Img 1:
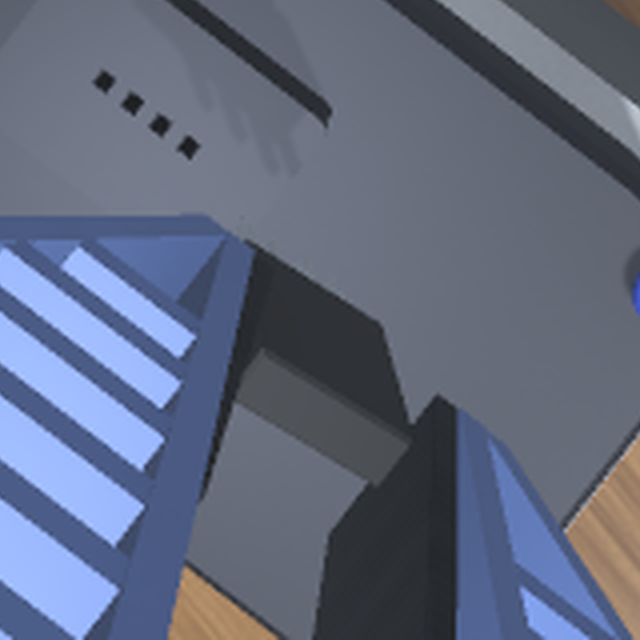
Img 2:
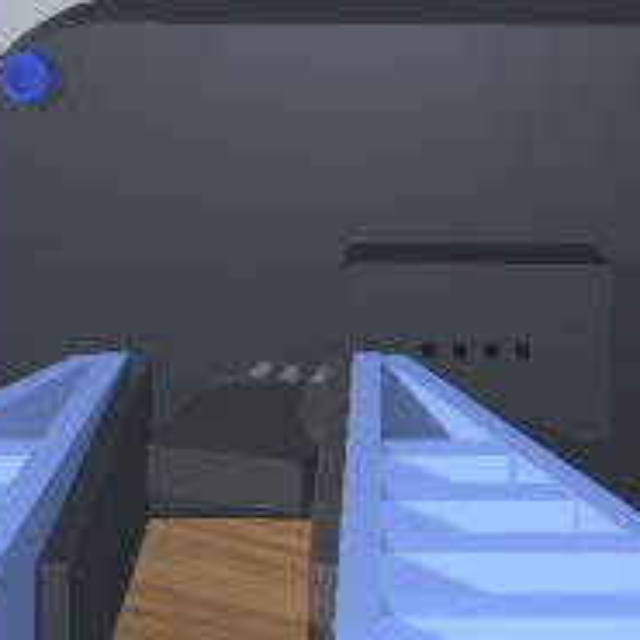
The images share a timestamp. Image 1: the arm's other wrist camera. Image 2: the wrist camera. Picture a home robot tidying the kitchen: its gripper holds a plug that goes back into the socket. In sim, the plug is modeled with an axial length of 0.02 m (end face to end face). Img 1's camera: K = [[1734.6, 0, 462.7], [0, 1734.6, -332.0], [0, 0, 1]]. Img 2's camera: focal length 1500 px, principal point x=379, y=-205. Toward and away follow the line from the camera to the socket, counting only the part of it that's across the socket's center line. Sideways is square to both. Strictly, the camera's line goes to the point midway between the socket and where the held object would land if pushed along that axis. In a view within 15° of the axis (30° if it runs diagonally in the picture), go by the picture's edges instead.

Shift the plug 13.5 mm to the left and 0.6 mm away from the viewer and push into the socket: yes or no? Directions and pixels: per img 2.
No. That move goes the wrong way. Swing the plug's tail end 14 degrees to the right, pivoting on its tip. Shift the plug 13.5 mm to the right and 0.6 mm away from the viewer. Then slide it straight in.
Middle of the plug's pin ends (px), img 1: x=288, y=254
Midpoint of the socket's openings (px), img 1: x=146, y=114
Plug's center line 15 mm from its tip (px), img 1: x=312, y=373
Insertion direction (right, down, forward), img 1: [0.00, 0.00, 1.00]
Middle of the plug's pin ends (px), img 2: x=310, y=371
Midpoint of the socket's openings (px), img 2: x=476, y=351
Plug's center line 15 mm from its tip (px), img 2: x=246, y=450
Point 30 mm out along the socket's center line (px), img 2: x=508, y=529
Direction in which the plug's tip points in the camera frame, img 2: [0.25, 0.00, 0.97]
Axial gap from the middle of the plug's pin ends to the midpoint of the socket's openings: 4.7 mm
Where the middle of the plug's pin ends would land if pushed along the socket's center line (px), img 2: x=312, y=349
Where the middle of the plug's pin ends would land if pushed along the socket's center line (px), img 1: x=295, y=231
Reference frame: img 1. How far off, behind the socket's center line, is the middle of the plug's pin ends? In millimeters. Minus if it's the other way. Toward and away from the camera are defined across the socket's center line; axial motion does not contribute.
3.0
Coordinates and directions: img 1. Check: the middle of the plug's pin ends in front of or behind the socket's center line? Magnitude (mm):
3.0 mm behind
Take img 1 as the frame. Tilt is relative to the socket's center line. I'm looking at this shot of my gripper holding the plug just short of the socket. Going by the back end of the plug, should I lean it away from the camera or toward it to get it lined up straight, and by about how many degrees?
Toward the camera, 3°
